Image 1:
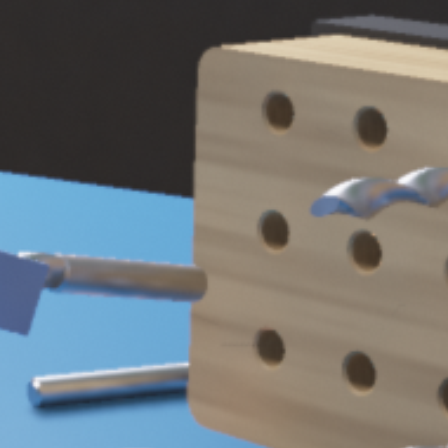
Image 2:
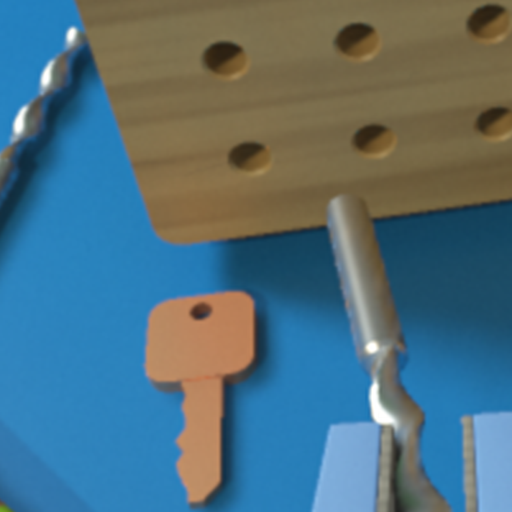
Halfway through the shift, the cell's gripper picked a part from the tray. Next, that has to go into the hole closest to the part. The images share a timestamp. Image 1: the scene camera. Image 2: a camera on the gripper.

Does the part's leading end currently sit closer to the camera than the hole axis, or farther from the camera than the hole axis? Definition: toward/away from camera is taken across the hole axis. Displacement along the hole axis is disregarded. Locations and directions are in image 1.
farther

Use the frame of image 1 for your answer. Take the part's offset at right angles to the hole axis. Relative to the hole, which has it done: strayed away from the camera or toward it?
away

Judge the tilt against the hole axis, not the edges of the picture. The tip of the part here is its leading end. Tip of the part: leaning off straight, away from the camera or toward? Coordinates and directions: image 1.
Away
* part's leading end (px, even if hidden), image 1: (195, 284)
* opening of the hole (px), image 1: (364, 252)
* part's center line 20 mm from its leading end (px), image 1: (115, 278)
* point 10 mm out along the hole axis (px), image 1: (324, 259)
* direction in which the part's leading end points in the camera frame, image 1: [0.67, 0.08, 0.74]
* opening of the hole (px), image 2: (358, 42)
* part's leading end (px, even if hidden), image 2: (346, 209)
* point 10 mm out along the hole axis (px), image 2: (362, 82)
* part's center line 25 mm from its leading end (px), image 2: (372, 315)
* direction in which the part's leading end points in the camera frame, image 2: [-0.19, -0.54, 0.82]
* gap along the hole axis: 3.57 cm
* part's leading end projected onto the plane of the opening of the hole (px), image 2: (332, 54)
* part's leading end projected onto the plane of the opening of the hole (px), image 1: (344, 256)

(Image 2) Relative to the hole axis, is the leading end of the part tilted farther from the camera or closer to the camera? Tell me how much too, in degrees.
12° farther

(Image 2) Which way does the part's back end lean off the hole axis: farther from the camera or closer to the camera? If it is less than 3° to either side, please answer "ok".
closer
